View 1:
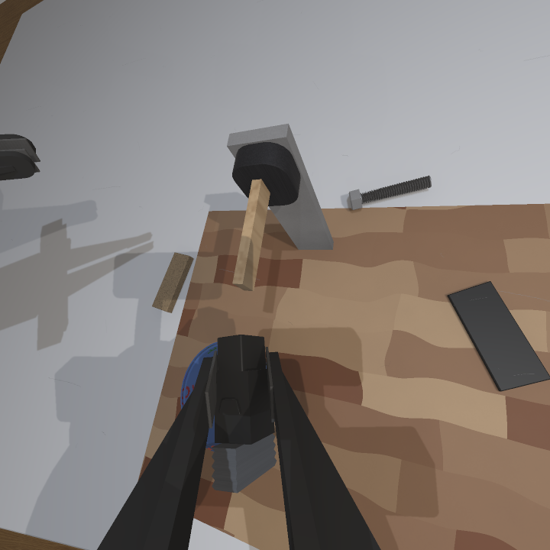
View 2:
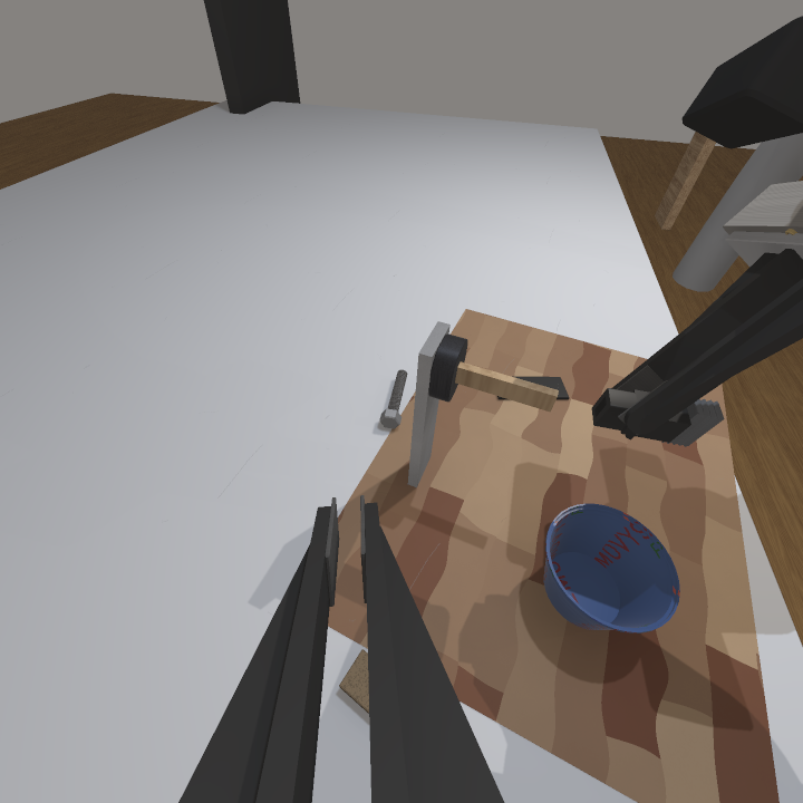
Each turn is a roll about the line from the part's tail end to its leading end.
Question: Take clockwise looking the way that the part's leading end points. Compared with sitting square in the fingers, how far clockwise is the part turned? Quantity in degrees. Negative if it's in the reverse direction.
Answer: -30
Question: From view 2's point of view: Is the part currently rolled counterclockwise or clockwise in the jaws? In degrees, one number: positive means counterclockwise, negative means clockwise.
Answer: -30
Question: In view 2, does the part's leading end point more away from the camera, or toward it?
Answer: Toward
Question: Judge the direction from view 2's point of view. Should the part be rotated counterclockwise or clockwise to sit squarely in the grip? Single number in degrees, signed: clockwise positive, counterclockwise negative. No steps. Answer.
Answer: -30
